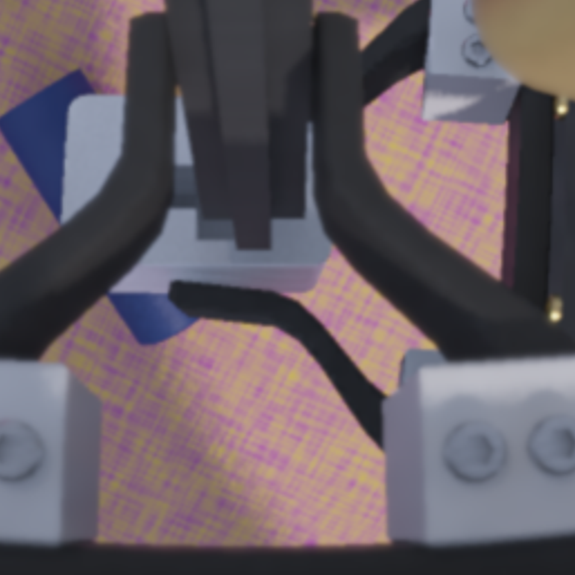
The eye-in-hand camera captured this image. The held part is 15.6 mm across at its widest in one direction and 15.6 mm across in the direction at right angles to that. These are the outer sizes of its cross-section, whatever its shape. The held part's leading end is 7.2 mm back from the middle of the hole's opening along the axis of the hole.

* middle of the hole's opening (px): [219, 186]
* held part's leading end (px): [254, 203]
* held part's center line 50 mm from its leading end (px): [240, 8]
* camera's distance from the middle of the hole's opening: 15.8 cm
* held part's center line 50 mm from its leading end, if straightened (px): [260, 85]
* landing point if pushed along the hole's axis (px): [253, 215]

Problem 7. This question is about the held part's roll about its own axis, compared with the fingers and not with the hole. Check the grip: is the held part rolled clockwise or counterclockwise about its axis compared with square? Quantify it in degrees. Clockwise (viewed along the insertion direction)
0°

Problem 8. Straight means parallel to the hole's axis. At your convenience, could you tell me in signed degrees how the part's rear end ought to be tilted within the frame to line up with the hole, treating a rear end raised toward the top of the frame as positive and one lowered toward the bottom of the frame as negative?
-11°

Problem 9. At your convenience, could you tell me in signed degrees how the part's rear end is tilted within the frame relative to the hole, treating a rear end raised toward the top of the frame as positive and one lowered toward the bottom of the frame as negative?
+11°

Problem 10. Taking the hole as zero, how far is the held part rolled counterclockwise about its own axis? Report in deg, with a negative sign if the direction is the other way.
0

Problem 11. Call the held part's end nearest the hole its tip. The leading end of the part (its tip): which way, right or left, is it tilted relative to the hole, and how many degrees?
Right, 2°

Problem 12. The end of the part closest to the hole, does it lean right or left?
It leans right.

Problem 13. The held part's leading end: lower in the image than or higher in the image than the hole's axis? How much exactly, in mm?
lower, 5 mm

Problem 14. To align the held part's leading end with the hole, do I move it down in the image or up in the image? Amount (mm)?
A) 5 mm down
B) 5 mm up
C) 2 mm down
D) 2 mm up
B
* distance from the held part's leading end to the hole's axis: 7 mm
